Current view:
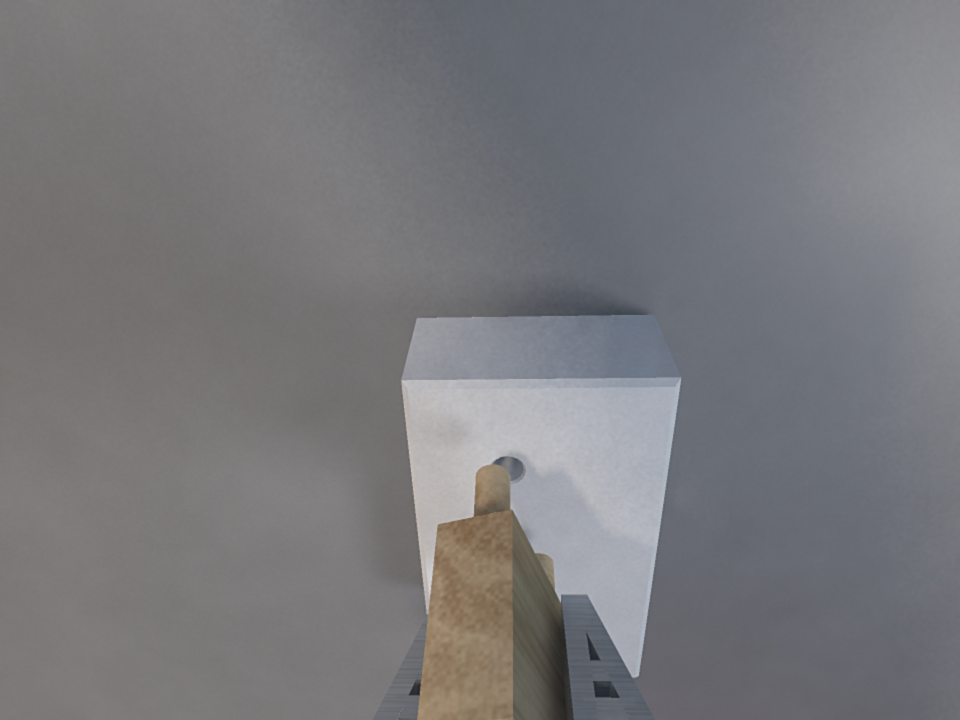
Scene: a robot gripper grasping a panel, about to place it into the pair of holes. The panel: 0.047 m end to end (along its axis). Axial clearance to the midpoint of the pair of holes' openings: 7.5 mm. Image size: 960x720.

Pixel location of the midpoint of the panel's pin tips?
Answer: (517, 519)

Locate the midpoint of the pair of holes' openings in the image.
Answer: (507, 522)

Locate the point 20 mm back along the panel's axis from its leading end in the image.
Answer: (518, 613)

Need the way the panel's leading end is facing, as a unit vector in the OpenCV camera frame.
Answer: [0.03, -0.62, 0.78]

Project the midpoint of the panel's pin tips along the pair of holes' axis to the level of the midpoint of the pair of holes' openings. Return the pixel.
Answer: (516, 493)

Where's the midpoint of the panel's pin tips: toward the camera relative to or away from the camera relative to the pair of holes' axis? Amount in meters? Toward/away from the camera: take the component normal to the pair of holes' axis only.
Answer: 0.008 m toward

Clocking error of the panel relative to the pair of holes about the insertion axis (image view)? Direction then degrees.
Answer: CCW 18 deg

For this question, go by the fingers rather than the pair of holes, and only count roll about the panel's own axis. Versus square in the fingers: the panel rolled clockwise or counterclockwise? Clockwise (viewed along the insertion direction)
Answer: counterclockwise

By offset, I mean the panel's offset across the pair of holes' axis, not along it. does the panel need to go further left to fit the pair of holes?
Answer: yes

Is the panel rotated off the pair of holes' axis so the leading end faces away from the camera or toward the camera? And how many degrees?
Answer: 8 degrees toward
